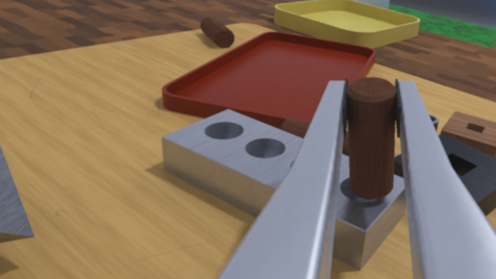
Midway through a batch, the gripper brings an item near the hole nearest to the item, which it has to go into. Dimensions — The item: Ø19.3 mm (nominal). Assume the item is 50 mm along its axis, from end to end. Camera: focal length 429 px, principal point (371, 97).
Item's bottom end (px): (371, 187)
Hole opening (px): (361, 188)
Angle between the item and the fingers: 90°
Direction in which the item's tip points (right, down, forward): [0.00, 0.87, 0.48]
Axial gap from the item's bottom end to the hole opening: 3.2 mm
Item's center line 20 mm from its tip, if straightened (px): (377, 147)
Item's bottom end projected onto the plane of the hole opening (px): (370, 193)
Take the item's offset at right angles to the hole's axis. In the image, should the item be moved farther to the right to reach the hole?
No
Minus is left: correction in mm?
-4.1 mm
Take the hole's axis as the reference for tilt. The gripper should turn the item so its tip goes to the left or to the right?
So the tip goes to the left.
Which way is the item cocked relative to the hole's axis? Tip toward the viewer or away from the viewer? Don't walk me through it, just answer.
Away
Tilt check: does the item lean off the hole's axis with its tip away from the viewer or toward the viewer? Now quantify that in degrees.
7° away
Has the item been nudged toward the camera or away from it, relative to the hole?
Toward it
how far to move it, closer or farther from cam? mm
farther, 2.4 mm
